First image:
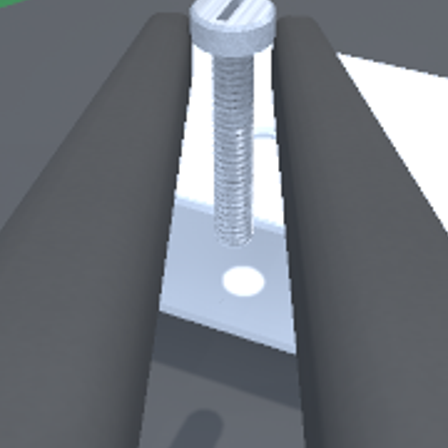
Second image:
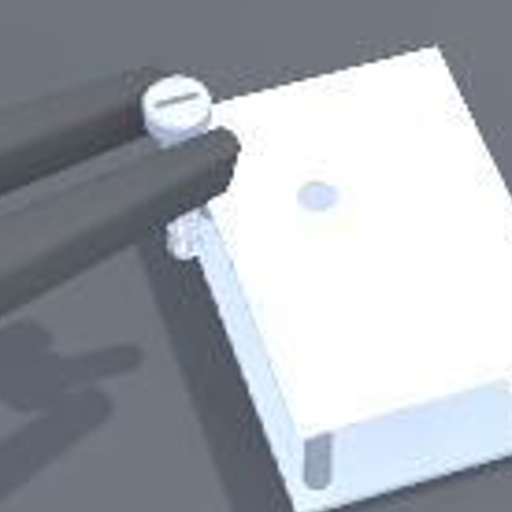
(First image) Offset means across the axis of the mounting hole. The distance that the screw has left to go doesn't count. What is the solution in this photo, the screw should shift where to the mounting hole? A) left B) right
B
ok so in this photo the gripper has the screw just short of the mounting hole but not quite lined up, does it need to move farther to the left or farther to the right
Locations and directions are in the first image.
farther to the right
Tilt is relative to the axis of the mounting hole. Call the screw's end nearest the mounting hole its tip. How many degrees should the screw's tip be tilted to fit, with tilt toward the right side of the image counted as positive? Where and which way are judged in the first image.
-2°
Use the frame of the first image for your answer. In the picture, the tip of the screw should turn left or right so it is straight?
left
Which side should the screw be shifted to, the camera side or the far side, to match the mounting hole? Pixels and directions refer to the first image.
The far side, 26 mm.
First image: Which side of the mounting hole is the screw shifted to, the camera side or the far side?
The camera side, 26 mm.
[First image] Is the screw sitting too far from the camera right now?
No
